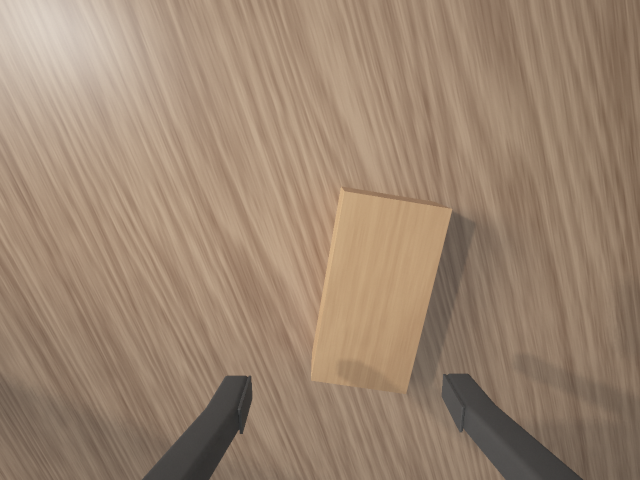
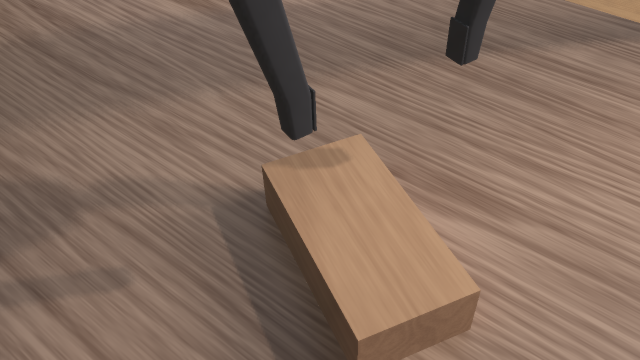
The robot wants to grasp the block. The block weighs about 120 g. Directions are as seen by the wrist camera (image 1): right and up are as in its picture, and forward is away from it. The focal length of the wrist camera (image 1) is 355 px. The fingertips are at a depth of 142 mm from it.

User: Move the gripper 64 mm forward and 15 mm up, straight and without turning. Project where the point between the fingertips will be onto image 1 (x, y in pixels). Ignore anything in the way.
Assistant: (338, 314)

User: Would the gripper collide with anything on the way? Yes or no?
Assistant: Yes
